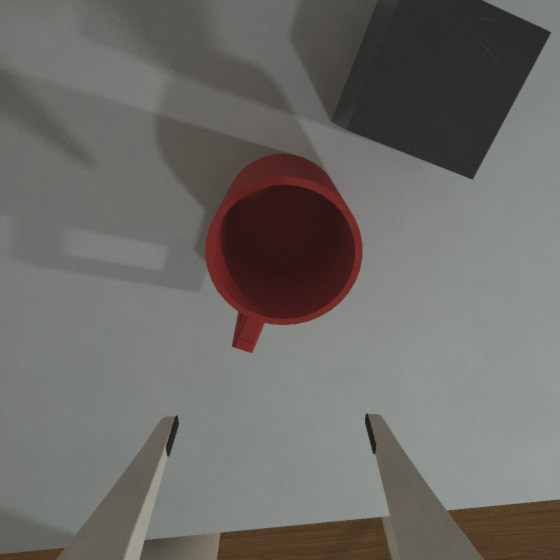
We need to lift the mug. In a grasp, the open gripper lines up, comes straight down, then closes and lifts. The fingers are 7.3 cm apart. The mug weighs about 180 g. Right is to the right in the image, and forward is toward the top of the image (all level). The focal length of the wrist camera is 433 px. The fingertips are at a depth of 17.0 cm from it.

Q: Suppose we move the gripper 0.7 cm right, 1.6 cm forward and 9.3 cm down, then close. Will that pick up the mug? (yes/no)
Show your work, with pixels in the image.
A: Open fingertips: (222, 285) and (349, 284)
Their height above the table: 4.1 cm
Way in: clear.
The fingers overlap it by 3.8 cm from their tips.
Width at the pads: 4.6 cm
Once gripped, the pads press on it head-on.
Weight: about 180 g
Center of mass: (279, 238), 2.6 cm horizontally from the middle of where it's gripped
The pads can hold that.
Answer: yes
